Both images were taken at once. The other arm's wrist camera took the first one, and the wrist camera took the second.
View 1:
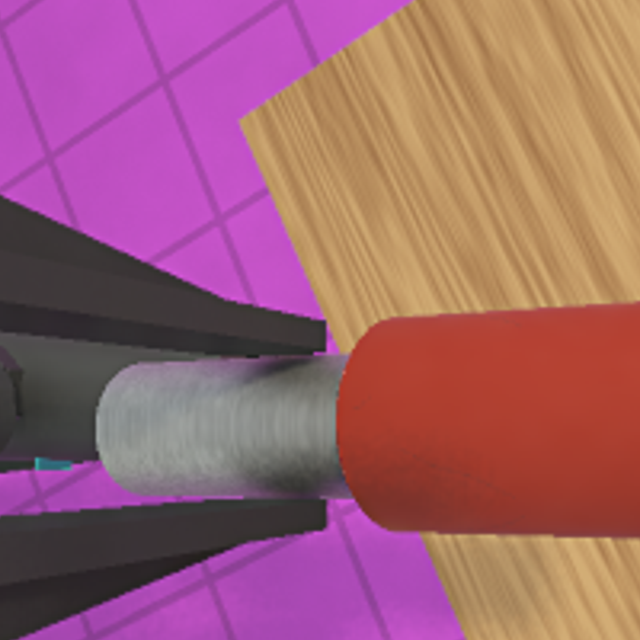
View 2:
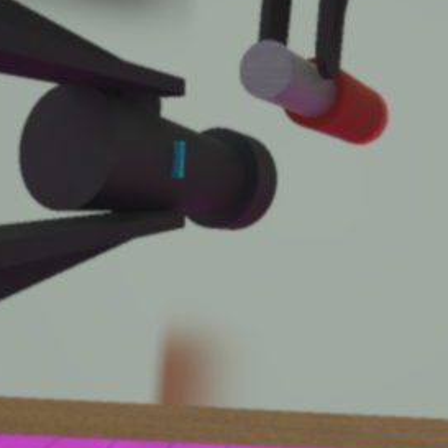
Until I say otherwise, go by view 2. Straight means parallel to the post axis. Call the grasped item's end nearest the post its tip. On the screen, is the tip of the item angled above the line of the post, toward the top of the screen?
No
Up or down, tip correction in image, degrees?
Up 3°
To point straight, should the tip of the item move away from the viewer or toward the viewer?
away
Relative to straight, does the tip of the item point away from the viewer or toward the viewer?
toward
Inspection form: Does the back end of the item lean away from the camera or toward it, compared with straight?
The back end leans 5° away from the camera.
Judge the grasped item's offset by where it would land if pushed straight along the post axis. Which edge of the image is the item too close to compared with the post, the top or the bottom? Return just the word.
bottom
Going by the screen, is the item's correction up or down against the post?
The correction is up on the screen.
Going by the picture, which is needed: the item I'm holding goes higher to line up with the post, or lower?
higher
